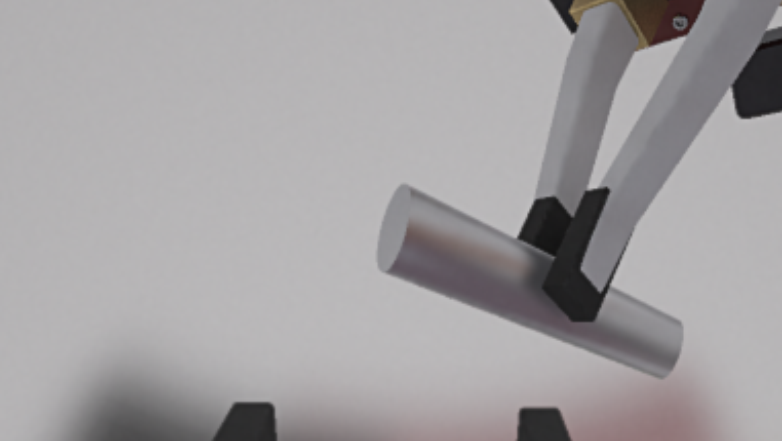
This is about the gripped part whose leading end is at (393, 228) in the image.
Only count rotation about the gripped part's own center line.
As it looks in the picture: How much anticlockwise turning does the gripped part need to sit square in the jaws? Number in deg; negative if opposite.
6
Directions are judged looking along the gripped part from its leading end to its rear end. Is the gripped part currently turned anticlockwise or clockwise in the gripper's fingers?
clockwise
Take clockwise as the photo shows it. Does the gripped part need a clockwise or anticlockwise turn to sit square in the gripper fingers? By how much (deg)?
anticlockwise, 6°
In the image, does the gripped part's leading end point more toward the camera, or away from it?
toward
